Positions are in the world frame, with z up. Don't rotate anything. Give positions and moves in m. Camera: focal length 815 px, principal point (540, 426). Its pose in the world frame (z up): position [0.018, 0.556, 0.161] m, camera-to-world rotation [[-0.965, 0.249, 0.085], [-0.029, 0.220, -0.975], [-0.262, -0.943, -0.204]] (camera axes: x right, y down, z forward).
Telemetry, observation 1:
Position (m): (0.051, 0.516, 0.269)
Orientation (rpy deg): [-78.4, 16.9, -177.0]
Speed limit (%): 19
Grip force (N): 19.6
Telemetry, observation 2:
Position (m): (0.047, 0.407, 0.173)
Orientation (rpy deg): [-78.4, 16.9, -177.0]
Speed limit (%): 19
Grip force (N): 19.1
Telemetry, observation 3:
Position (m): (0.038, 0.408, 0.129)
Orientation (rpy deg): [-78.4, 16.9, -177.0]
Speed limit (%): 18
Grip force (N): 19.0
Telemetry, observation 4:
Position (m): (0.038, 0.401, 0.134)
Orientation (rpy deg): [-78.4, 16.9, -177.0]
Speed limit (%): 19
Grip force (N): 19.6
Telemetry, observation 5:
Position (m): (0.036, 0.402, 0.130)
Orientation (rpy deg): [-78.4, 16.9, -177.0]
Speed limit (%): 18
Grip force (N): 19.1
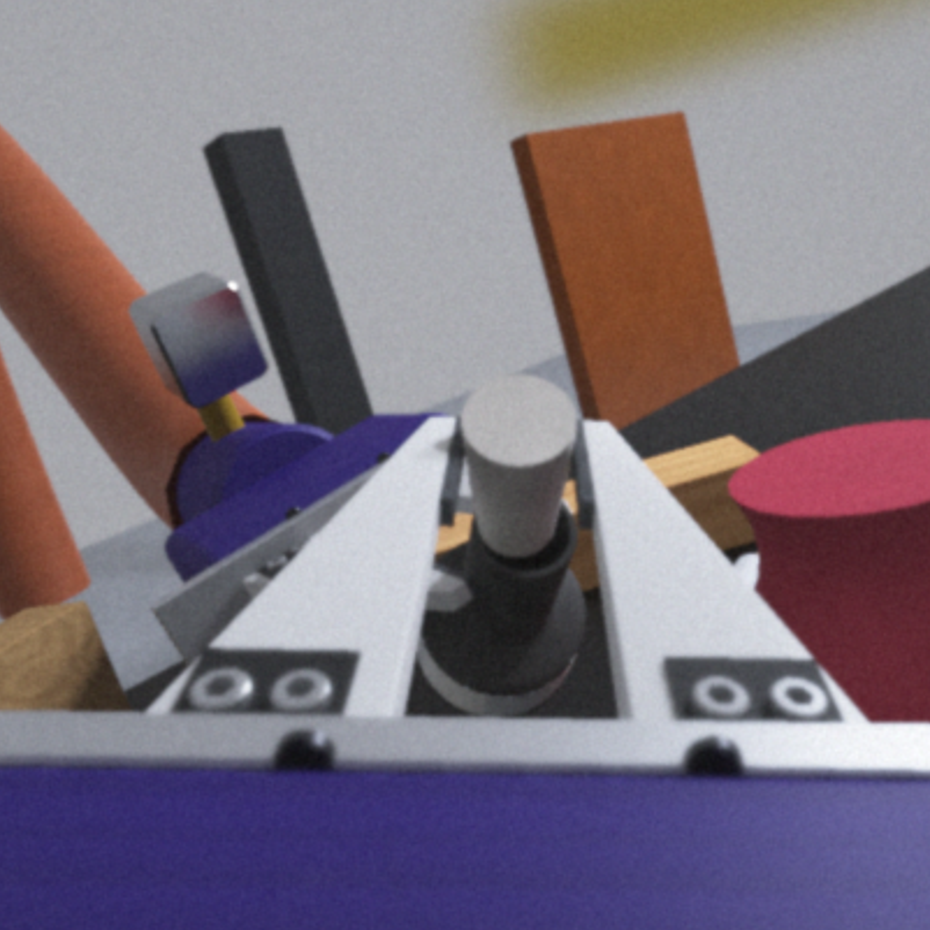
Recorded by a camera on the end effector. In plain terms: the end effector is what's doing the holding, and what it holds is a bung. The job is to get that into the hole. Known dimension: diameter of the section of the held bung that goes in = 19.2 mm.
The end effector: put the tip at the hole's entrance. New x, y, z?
(0.035, 0.400, 0.128)
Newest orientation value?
[-78.4, 16.9, -177.0]
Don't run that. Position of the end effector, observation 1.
(0.051, 0.516, 0.269)
